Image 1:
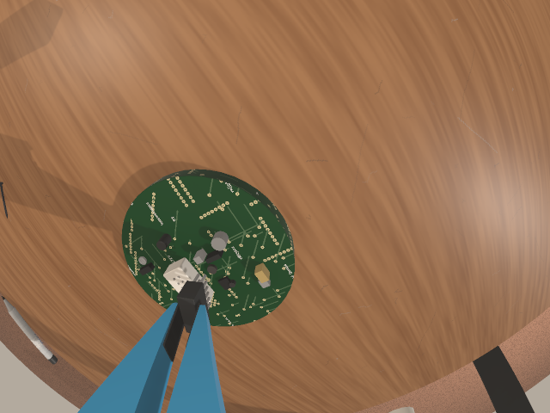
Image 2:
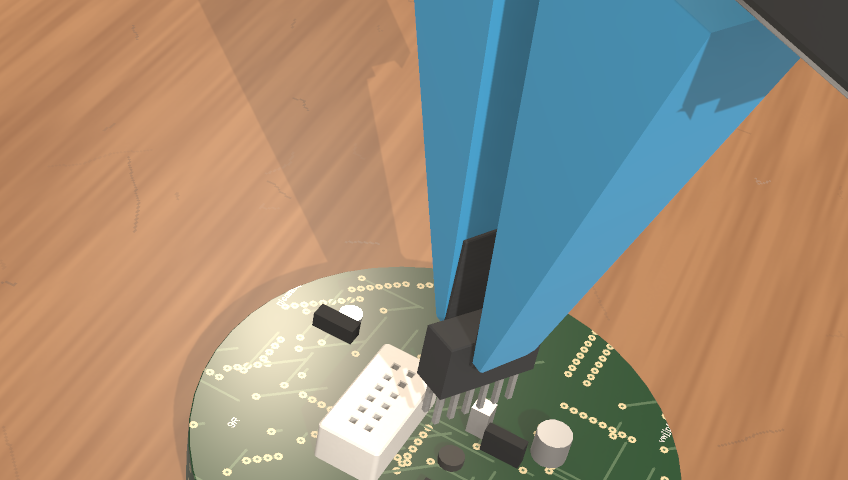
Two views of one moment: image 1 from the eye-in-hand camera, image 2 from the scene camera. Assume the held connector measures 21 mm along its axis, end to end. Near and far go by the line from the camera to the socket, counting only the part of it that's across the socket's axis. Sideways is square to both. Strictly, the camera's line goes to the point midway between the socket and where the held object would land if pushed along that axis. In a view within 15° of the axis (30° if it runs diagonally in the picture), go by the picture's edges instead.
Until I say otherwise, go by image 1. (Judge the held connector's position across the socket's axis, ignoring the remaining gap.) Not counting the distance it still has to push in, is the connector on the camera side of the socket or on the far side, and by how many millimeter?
On the camera side, 14.9 mm.
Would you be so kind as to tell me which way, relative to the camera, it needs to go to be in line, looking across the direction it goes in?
Away from the camera
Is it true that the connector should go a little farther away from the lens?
Yes
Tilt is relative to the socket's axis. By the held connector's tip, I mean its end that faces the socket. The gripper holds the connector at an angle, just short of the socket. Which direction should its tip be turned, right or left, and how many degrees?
Left, 4.6 degrees
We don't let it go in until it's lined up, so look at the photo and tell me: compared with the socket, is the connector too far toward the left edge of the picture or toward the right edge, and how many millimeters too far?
Toward the right edge, 8.5 mm
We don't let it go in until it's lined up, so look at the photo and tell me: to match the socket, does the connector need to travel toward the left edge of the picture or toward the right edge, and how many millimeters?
Toward the left edge, 8.5 mm
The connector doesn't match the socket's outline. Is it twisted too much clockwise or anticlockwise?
clockwise
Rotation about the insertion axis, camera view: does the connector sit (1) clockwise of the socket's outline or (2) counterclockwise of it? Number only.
1
